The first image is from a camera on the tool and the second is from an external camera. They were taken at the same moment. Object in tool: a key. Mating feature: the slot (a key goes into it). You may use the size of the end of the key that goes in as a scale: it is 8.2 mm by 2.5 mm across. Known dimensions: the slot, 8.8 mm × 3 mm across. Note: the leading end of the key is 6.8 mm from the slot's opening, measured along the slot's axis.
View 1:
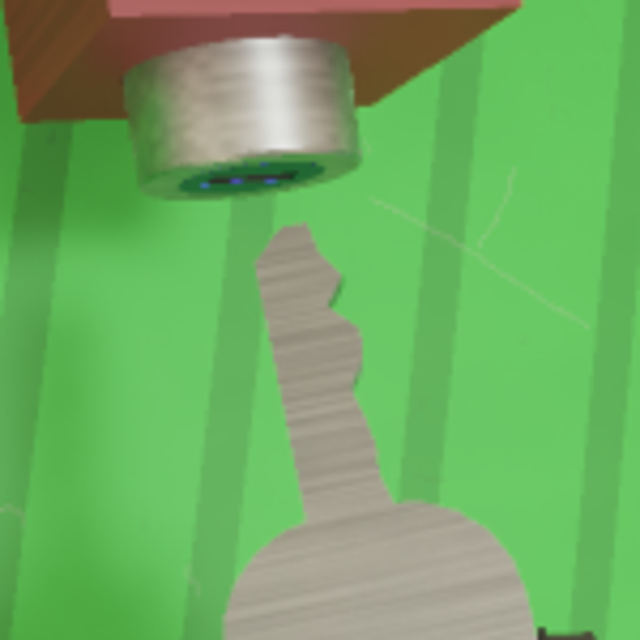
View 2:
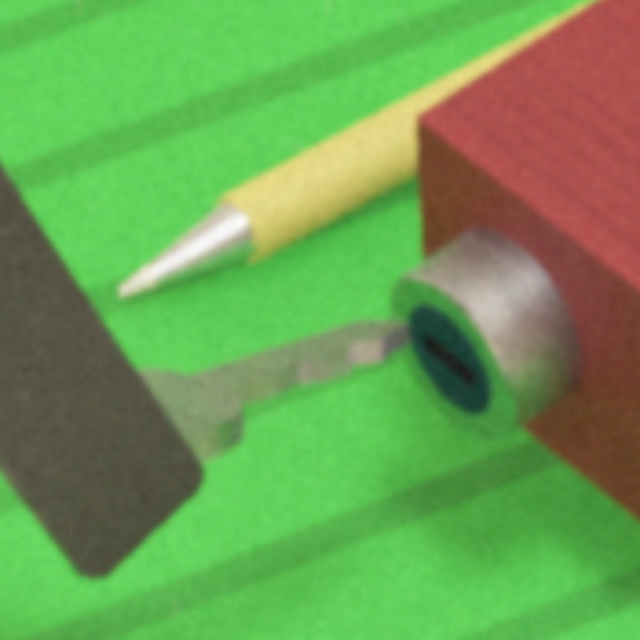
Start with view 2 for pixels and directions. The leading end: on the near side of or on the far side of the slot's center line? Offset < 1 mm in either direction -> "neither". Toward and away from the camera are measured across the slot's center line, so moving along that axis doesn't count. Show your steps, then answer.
View 2: leading end at [401, 332], slot at [449, 359]
View 1: leading end at [294, 230], slot at [251, 178]
Let g be the gap along the axis, d the offset away from view 2's camera, and s the offset downward in view 2
s ≈ -5.5 mm
In view 2 it looks 2.8 mm out along the axis: 0.9 g + 0.44 d = 2.8
In view 1 it looks 3.2 mm across the axis (right is positive): -0.83 d + 0.55 s = 3.2
Solving: g = 6.8 mm, d = -7.5 mm
Final answer: Near side
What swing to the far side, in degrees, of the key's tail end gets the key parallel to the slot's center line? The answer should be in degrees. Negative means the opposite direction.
12
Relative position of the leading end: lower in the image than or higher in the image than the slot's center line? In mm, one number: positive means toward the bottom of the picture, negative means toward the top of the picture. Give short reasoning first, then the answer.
Leading end at [401, 332], slot at [449, 359]
Gap along the axis ≈ 6.8 mm
Pushed straight in, it lands at [447, 301]
Its miss has a component of 49.5 px toward the top of the picture
Scale that way ≈ 8.99 px/mm
Offset = 49.5 / 8.99 = 5.5 mm
Final answer: -5.5
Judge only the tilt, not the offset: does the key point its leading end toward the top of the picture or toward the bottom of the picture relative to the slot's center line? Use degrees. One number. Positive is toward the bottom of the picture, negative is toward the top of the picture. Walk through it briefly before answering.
Leading end at [401, 332]
30 mm back along its center line: [190, 400]
If it were straight, that would be at [194, 468]
The difference has a component of 59.0 px toward the top of the picture
At about 9.3 px/mm, that's 59.0 / 9.3 = 6.3 mm
Its tail end leans asin(6.3 / 30) = 12° that way, so its leading end points toward the bottom of the picture
Final answer: 12
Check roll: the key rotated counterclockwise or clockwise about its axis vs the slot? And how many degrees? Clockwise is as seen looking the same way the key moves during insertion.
22° counterclockwise
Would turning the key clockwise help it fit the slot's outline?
Yes.
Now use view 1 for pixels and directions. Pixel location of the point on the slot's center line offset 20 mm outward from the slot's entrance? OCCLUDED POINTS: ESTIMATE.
[281, 385]
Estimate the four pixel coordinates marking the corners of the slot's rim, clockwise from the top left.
[203, 184], [212, 177], [299, 172], [289, 178]
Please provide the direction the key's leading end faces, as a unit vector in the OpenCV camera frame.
[-0.21, -0.93, 0.29]
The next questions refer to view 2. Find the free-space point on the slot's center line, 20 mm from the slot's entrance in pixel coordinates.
[315, 449]
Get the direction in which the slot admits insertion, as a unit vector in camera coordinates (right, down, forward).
[0.75, -0.55, 0.37]
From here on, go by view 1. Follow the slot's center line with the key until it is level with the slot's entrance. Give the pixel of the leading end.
[283, 156]
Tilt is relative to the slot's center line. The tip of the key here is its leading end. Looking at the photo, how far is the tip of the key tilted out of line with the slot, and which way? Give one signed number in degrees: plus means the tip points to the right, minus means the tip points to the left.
-3°
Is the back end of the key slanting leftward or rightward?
It slants rightward.
